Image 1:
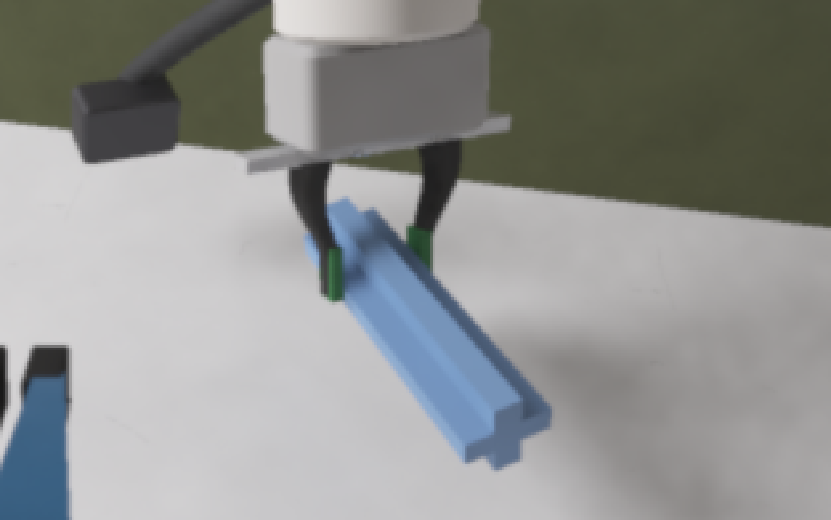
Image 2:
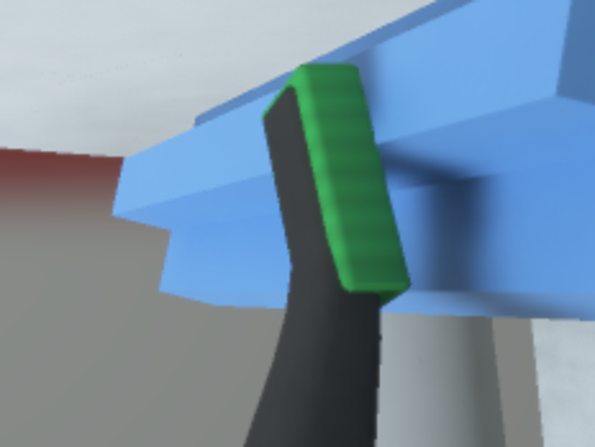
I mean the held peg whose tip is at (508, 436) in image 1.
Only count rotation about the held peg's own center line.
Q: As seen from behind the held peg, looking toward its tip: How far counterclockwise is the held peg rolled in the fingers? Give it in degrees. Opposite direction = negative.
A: -15

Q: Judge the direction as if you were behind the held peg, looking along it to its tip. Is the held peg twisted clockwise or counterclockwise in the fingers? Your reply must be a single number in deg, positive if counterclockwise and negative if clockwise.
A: -15
